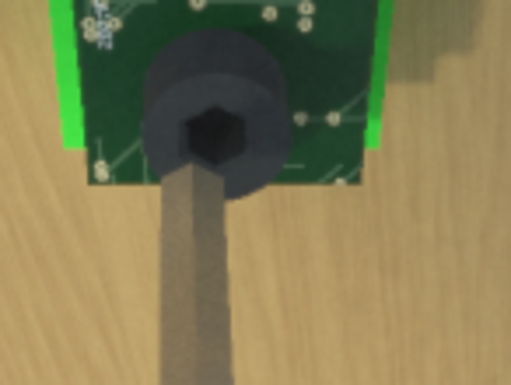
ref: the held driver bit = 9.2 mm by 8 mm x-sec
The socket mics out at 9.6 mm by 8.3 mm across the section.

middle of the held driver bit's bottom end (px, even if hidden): x=192, y=190
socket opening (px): x=217, y=140
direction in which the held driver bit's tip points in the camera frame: [-0.07, -0.71, 0.70]
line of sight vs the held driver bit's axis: 35°
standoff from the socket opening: 14.3 mm
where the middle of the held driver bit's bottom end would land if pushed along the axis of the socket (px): x=191, y=130
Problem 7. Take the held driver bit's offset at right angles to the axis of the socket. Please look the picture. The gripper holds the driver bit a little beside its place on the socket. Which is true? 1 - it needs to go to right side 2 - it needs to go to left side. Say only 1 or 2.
1
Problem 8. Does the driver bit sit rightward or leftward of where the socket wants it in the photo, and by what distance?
Leftward, 3.5 mm
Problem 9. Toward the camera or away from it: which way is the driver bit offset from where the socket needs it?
Toward
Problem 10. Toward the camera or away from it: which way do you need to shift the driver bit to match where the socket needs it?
Away
